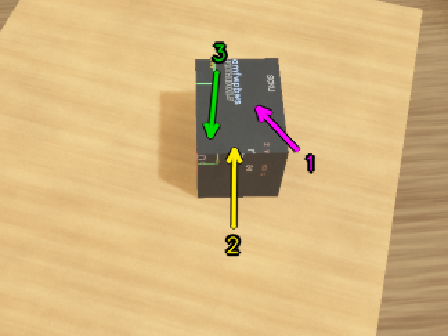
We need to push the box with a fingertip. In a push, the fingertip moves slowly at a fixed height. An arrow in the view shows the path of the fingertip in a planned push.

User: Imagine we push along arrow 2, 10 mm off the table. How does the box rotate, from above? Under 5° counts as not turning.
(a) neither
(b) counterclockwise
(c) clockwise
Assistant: a
